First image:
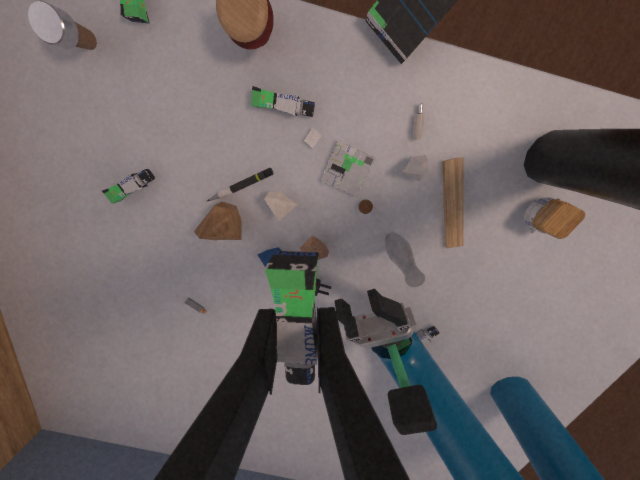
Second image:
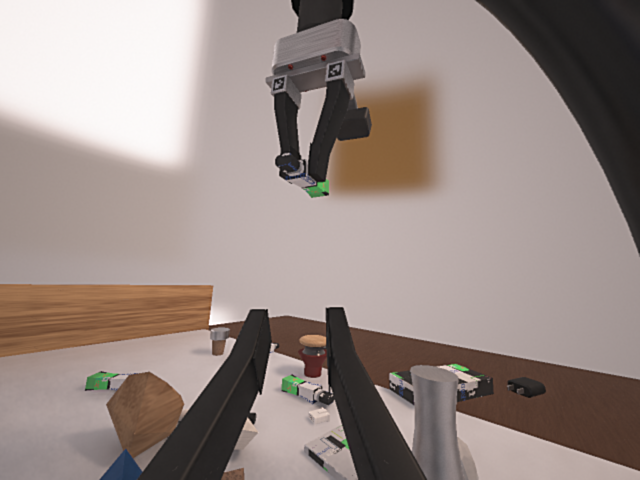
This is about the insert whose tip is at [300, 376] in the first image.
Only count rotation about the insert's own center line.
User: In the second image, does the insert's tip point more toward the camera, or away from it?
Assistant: toward
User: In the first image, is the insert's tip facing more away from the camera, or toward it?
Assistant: away
